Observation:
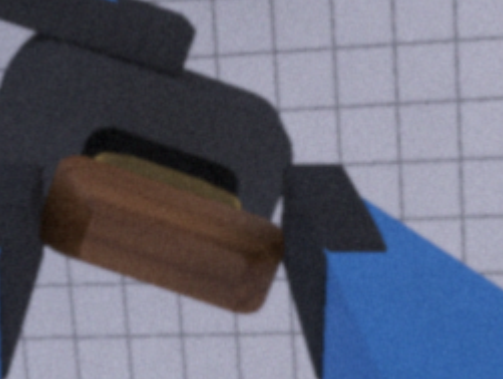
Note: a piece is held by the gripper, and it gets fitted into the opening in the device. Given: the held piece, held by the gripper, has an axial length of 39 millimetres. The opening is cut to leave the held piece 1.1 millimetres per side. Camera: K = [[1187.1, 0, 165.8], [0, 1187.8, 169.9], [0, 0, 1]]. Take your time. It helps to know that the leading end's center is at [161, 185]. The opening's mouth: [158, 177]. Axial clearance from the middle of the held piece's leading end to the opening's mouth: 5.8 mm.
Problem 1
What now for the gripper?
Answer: It's lined up and straight, so push it straight in.
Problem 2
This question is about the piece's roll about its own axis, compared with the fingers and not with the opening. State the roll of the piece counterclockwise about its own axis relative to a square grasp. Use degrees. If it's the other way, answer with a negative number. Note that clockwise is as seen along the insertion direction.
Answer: -19
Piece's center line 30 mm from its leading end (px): [162, 239]
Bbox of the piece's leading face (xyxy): [110, 152, 213, 217]
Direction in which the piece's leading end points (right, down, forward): [-0.01, -0.25, 0.97]
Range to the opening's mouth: 20.8 cm
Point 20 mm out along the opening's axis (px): [158, 210]
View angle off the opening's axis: 15°
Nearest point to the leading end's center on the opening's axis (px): [158, 186]
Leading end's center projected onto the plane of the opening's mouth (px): [161, 176]
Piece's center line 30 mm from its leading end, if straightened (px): [162, 240]
